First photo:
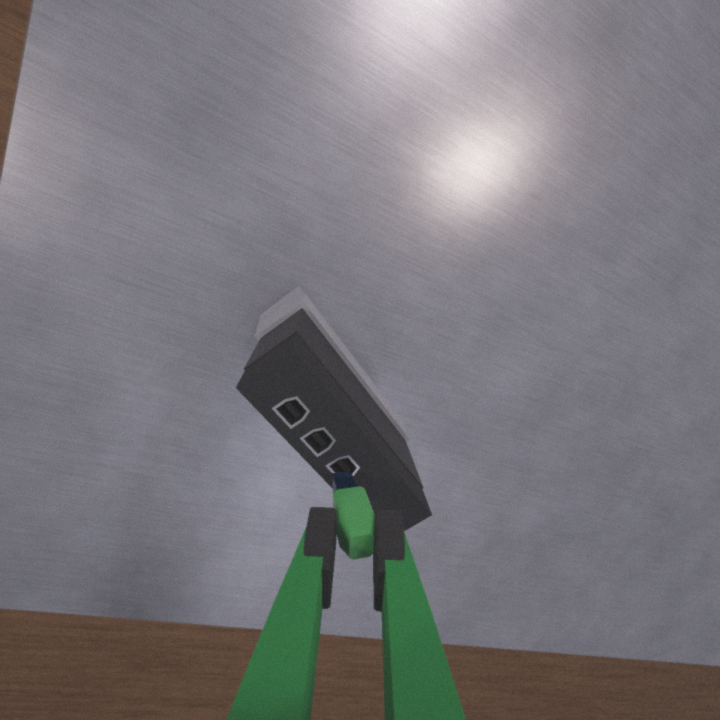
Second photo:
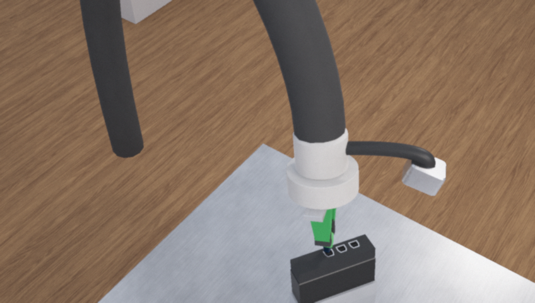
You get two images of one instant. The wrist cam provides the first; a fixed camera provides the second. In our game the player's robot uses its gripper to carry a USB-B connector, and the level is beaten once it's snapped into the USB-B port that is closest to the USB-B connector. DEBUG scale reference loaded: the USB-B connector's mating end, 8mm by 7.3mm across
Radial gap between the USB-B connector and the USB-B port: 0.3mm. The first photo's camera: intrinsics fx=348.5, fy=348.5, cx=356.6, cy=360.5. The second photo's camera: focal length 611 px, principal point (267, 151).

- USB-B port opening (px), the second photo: (329, 253)
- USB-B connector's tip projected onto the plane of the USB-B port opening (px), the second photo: (326, 252)
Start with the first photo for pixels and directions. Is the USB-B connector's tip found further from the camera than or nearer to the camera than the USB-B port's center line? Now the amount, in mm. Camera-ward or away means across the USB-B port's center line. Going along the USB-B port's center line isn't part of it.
2.5 mm further
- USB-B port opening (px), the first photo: (344, 467)
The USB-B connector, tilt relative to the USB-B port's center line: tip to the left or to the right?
left
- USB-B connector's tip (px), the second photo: (326, 249)
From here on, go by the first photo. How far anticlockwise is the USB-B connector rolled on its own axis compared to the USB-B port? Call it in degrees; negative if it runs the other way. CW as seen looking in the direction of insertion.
-36.4
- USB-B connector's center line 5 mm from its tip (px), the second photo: (326, 247)
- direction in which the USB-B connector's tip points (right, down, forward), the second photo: [0.06, 0.69, 0.72]
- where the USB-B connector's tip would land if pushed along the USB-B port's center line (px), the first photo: (341, 473)
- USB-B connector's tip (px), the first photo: (342, 480)
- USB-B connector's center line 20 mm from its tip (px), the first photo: (353, 520)
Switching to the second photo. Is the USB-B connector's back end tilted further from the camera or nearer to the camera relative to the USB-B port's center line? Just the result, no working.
nearer
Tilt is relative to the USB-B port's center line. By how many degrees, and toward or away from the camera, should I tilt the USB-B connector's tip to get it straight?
8.3 degrees, toward the camera.
